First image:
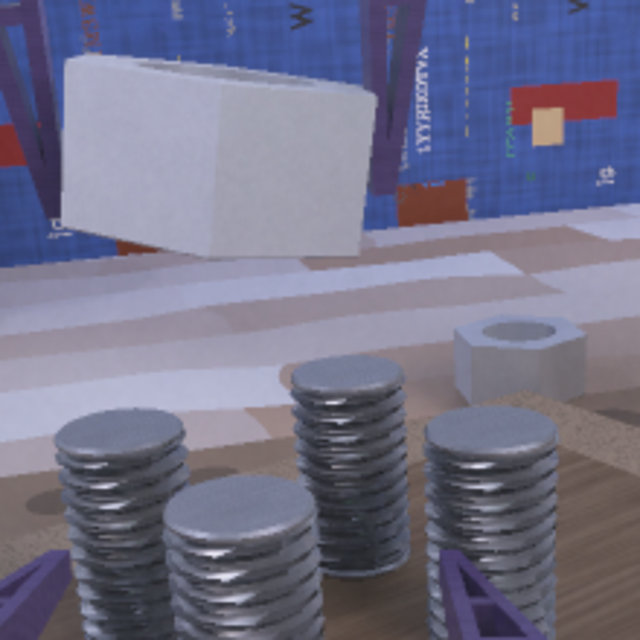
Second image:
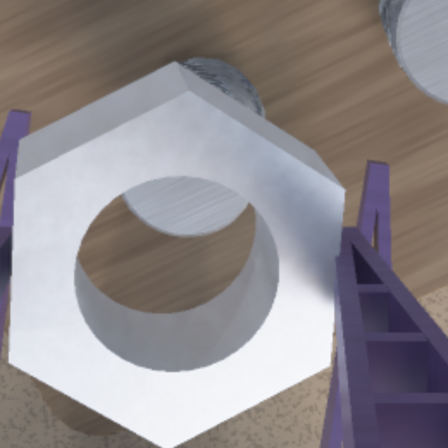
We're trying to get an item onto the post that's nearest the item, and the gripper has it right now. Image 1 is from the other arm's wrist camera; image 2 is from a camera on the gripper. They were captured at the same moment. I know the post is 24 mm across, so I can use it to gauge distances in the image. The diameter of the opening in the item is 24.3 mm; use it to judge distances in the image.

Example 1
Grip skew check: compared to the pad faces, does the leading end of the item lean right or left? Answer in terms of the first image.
Left

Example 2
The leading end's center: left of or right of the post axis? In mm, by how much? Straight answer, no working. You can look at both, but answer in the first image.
Right, 0.2 mm

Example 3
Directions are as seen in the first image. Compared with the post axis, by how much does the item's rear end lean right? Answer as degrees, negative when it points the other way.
9.4

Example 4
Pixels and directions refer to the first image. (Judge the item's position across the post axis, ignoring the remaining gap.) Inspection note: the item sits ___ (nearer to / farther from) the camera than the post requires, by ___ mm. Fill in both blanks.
Farther from, 2.1 mm
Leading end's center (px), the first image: (214, 228)
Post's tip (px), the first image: (238, 502)
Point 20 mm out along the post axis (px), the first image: (226, 375)
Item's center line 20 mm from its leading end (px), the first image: (225, 77)
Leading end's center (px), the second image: (164, 226)
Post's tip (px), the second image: (186, 169)
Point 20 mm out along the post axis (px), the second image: (176, 201)
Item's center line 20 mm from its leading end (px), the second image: (177, 274)
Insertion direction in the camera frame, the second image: [0.00, -0.21, 0.98]
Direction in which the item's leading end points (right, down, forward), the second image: [-0.16, -0.22, 0.96]
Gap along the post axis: 40.7 mm
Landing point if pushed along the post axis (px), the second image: (187, 156)
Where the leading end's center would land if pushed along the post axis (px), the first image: (239, 497)

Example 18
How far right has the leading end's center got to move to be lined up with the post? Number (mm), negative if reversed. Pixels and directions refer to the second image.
-0.3

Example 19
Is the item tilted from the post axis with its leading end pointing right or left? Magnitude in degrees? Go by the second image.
Left, 9.4°
